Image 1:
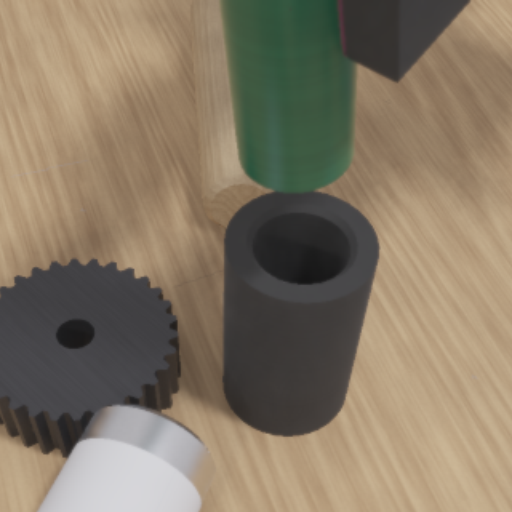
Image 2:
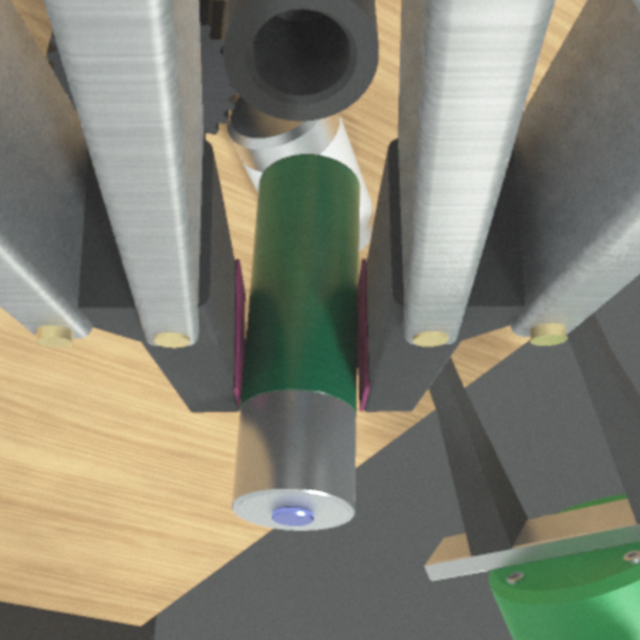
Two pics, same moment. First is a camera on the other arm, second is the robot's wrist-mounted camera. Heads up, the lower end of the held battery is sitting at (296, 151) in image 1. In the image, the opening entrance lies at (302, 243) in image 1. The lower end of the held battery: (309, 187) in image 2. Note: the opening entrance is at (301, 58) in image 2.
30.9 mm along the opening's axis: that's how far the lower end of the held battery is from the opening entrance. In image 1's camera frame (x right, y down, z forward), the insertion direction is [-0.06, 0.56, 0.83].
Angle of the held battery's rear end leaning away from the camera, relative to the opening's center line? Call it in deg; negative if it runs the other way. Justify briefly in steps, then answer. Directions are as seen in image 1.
If it were straight, the held battery would be seen about 51° from end-on
It's seen about 47° from end-on
Its rear end leans 51 - 47 = 4° toward the camera, so its leading end points away from the camera
Answer: -4

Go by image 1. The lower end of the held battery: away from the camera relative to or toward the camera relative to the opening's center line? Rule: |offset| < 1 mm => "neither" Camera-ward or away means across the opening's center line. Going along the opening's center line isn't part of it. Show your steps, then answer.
Image 1: leading end at (296, 151), opening at (302, 243)
Image 2: leading end at (309, 187), opening at (301, 58)
Let g be the gap along the axis, d the offset away from image 1's camera, and s the offset to the right in image 1
s ≈ -3.2 mm
In image 1 it looks 16.0 mm out along the axis: 0.7 g + 0.71 d + 0.01 s = 16.0
In image 2 it looks 24.8 mm out along the axis: 0.58 g - 0.69 d - 0.44 s = 24.8
Solving: g = 30.9 mm, d = -7.9 mm
Answer: toward

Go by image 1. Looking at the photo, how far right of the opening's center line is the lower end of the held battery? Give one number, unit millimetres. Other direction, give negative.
-3.2

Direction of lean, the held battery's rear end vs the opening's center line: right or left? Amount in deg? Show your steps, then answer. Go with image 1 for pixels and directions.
Leading end at (296, 151)
20 mm back along its center line: (292, 56)
If it were straight, that would be at (306, 51)
The difference has a component of 13.2 px left
At about 6.26 px/mm, that's 13.2 / 6.26 = 2.1 mm
Its rear end leans asin(2.1 / 20) = 6° that way, so its leading end points right
Answer: left, 6 deg
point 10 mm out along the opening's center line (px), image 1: (306, 208)
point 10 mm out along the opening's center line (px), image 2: (301, 87)
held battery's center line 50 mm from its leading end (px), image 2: (298, 406)
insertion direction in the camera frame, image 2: [0.00, -0.83, 0.55]
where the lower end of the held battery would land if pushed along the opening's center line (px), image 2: (308, 90)
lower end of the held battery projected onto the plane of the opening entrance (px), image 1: (284, 268)

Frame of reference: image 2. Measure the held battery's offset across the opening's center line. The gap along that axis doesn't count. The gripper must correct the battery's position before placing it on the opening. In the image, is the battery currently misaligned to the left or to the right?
To the right

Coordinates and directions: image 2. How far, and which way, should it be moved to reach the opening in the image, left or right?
1.5 mm left
